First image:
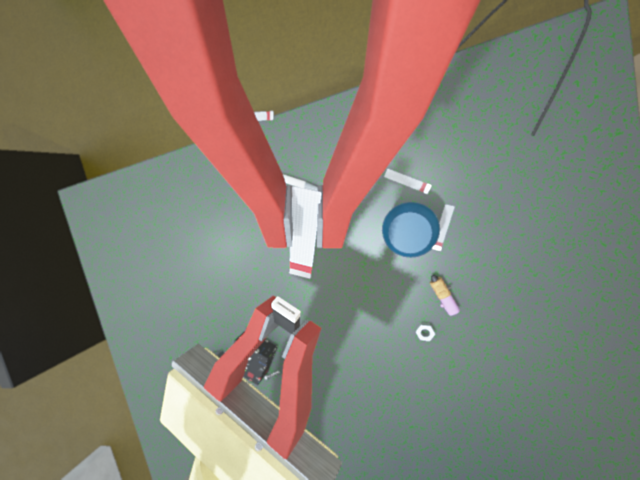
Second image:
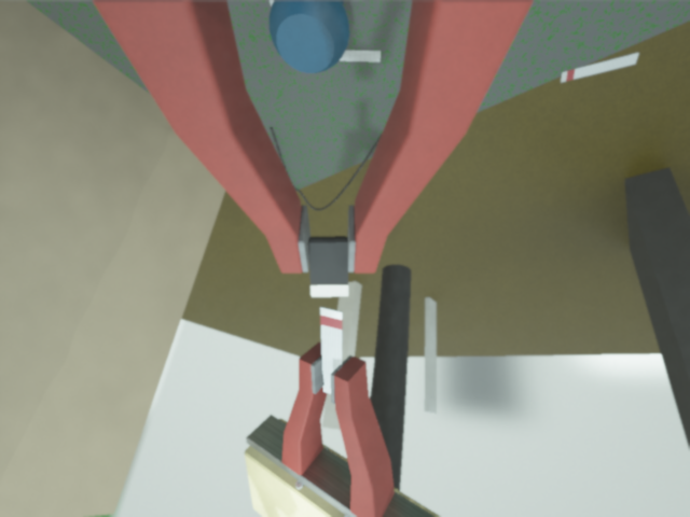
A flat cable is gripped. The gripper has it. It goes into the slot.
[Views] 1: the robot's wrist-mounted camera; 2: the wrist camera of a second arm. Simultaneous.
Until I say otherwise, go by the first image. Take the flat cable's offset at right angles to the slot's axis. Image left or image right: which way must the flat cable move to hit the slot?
Image left

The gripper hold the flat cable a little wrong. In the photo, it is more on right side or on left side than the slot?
Right side

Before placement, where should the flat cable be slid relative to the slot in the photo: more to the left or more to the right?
It should be slid more to the left.

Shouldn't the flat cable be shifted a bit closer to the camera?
Yes

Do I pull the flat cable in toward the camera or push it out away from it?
Pull it in toward the camera, 8.8 mm.

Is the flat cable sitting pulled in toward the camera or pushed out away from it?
Pushed out away from the camera, 8.8 mm.

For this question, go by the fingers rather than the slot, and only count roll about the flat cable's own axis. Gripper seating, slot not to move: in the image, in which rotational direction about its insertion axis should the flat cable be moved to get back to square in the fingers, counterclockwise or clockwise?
Counterclockwise

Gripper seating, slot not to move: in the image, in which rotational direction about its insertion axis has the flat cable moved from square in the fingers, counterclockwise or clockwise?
Clockwise

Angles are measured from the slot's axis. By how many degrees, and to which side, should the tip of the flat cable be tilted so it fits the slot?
2° to the right

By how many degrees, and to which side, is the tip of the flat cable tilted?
2° to the left

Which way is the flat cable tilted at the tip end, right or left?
Left

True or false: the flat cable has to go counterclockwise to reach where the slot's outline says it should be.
False.
